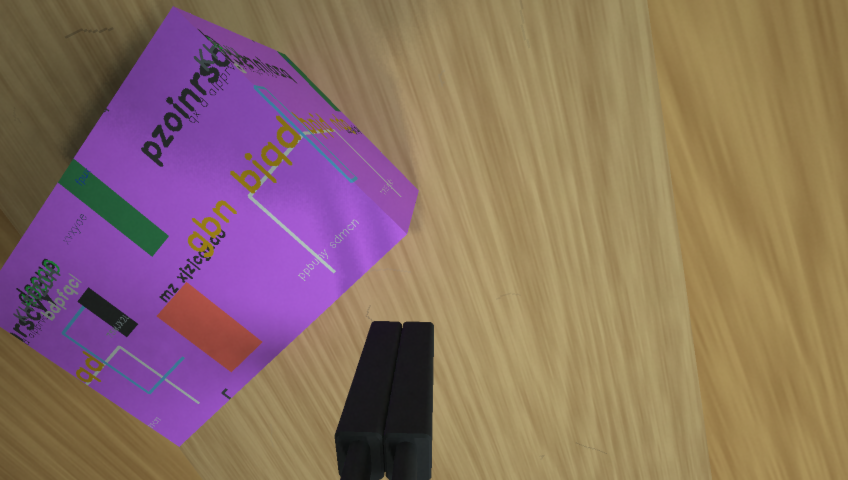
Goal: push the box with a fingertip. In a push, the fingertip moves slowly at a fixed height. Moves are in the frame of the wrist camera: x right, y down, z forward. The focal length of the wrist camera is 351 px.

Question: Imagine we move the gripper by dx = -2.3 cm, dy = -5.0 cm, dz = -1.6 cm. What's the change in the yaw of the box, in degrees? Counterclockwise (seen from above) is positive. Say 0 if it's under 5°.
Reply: 32

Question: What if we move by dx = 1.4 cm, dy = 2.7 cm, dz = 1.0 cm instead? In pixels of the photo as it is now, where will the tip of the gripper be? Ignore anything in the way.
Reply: [448, 411]

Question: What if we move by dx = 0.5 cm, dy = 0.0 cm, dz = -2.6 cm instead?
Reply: [417, 370]
